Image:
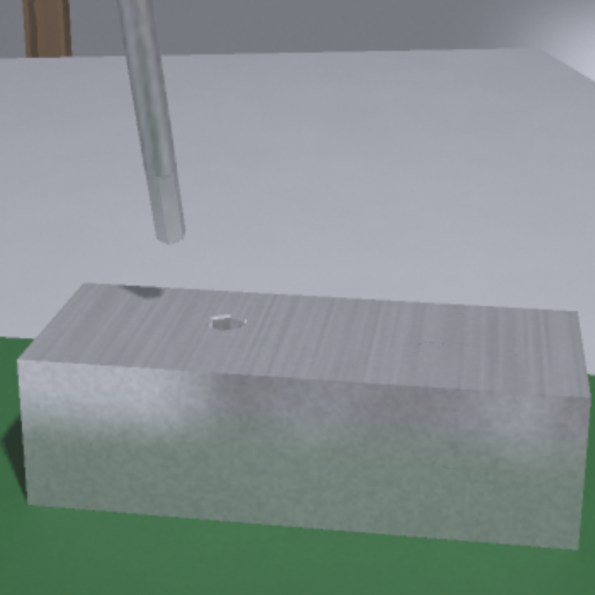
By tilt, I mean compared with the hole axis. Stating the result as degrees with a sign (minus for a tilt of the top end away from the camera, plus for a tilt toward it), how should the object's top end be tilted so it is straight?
-19.5°
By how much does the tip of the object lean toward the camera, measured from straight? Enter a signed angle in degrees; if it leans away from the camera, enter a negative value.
-19.5°
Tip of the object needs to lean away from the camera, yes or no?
No
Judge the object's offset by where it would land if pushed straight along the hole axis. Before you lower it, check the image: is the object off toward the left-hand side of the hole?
Yes
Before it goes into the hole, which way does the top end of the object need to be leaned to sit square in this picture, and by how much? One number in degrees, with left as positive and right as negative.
-5.1°
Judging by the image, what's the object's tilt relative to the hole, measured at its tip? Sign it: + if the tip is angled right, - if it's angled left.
5.1°
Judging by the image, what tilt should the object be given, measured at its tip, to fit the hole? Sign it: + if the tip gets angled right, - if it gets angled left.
-5.1°
